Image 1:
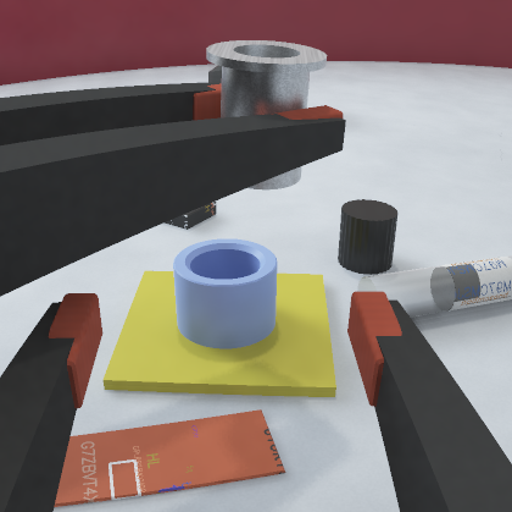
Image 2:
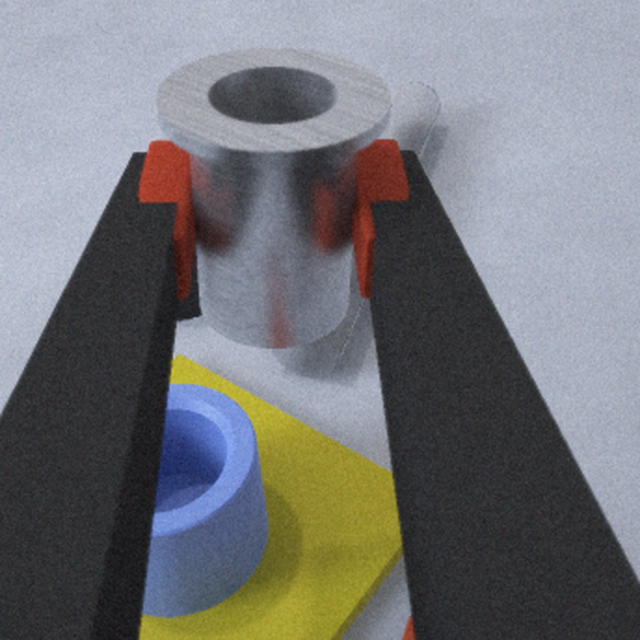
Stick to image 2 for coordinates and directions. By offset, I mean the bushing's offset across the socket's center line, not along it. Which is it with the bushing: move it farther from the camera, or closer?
Move it farther from the camera, 7.5 mm.
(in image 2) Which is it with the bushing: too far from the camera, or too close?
Too close to the camera, 7.5 mm.
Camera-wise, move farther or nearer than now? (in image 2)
Farther
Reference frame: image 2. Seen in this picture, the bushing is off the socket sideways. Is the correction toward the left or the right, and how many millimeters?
Toward the left, 20.2 mm
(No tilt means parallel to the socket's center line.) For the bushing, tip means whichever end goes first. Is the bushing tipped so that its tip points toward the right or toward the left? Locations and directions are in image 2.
Its tip points toward the left.
